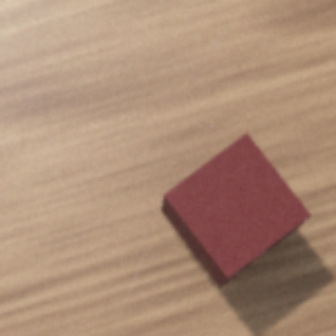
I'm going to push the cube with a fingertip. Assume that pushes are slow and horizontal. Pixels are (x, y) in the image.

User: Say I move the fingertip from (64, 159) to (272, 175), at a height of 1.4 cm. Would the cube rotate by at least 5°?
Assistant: Yes
